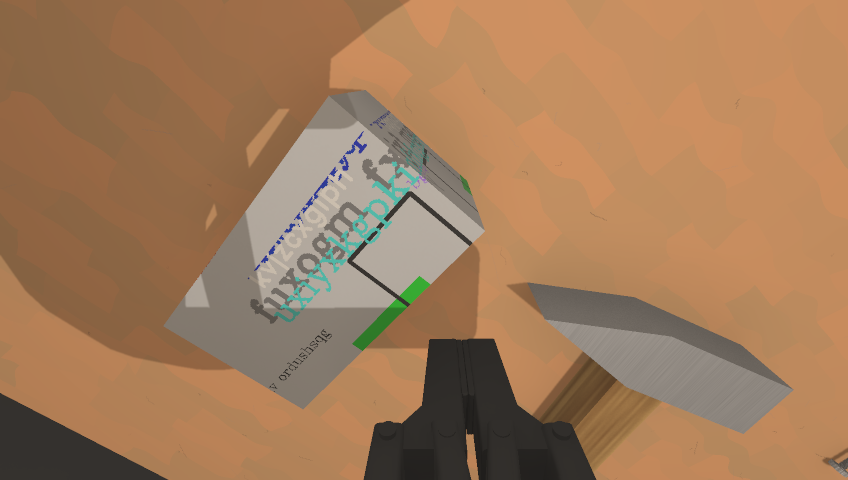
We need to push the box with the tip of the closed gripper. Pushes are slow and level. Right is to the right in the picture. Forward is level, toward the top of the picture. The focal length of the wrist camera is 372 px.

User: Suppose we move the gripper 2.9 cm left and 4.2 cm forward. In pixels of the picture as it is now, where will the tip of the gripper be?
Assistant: [375, 252]

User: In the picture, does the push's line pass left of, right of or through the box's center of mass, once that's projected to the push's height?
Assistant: Right of it

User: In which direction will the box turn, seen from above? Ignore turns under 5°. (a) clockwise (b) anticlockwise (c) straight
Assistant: b
